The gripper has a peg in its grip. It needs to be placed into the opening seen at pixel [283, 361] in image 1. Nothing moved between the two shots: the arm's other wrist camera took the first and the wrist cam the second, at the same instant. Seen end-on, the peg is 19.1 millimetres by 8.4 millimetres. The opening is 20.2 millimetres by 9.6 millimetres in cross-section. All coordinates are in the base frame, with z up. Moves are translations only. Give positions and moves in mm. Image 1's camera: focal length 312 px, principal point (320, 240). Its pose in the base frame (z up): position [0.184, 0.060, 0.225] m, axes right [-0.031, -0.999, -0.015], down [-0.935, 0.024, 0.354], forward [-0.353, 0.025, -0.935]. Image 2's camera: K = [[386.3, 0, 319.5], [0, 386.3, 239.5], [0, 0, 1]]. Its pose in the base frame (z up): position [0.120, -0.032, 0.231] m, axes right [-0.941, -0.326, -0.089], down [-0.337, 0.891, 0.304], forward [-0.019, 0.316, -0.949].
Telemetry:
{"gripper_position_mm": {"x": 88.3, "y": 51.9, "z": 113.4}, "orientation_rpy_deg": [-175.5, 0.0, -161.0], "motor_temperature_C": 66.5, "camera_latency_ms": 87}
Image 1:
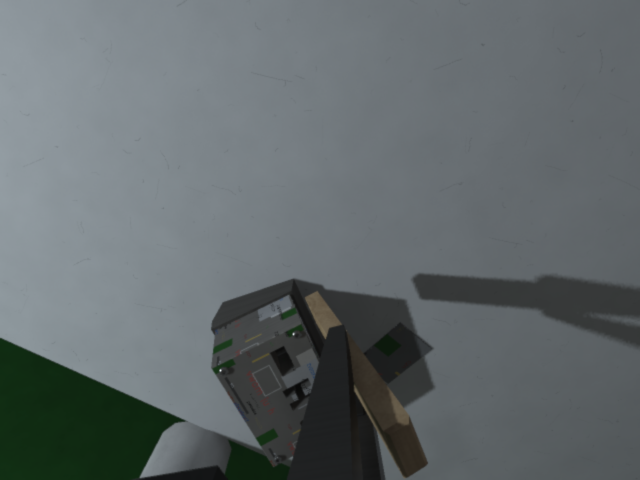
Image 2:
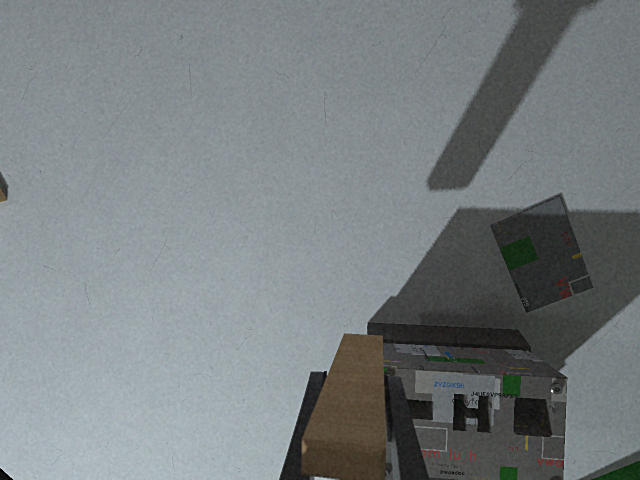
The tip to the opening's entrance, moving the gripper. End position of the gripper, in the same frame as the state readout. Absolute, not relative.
{"x": 53.4, "y": 74.0, "z": 120.9}

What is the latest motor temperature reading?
66.5 C
